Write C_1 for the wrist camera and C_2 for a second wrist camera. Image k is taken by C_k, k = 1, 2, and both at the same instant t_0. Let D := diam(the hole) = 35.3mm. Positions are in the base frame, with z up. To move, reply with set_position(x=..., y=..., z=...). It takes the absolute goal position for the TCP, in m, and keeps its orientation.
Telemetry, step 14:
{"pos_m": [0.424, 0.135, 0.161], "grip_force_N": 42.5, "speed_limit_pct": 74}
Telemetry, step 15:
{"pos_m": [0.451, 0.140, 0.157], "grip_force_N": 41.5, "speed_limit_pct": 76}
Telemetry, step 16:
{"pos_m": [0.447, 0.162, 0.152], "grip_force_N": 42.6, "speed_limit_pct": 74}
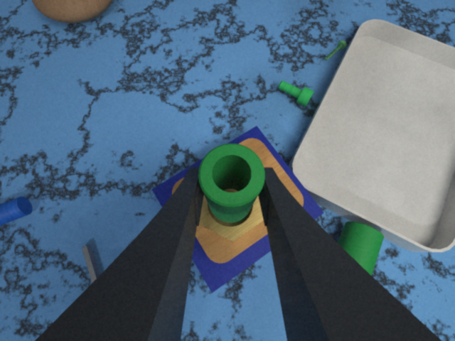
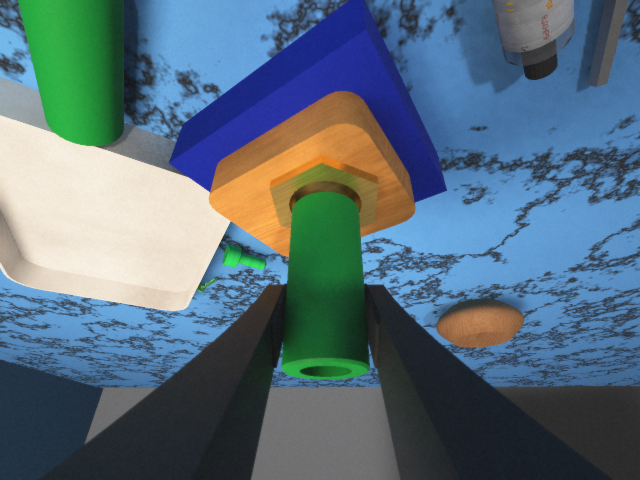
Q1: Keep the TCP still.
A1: set_position(x=0.447, y=0.162, z=0.152)
